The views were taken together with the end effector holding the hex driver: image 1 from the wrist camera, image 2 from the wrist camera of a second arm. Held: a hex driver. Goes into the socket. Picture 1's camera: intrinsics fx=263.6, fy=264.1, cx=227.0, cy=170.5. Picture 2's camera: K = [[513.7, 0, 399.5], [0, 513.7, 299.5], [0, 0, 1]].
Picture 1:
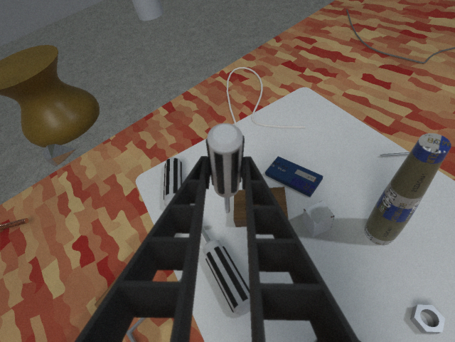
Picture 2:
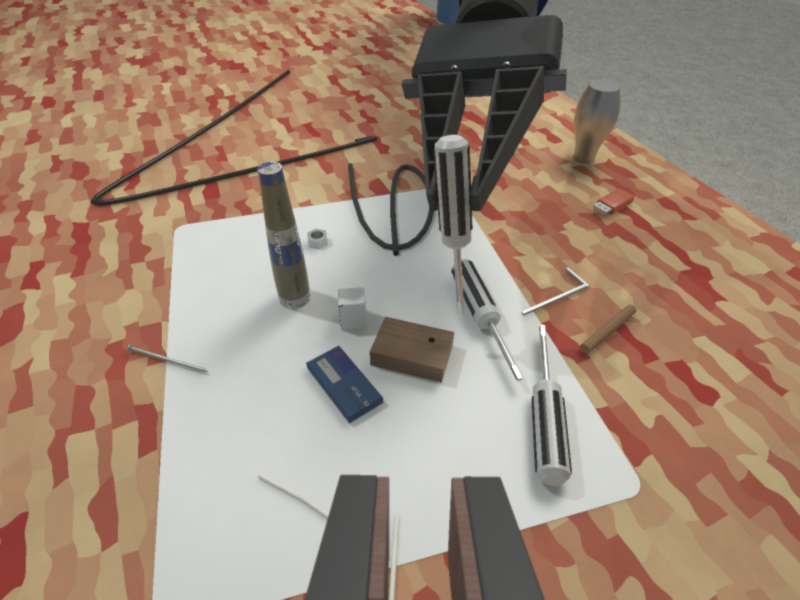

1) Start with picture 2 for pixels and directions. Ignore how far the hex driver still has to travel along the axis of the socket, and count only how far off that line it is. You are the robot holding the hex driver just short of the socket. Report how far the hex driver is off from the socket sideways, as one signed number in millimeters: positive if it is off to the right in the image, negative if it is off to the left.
+17.0 mm
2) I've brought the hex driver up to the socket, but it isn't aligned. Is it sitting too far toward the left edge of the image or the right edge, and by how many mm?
The right edge, 17.0 mm
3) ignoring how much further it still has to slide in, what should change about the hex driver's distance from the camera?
make it closer
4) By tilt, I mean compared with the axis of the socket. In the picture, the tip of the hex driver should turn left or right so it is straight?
left
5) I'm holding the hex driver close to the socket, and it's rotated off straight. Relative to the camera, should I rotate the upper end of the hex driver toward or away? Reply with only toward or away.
toward
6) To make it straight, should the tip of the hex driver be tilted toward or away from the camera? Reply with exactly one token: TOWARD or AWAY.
AWAY
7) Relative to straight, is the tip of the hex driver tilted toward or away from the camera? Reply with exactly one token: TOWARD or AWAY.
TOWARD
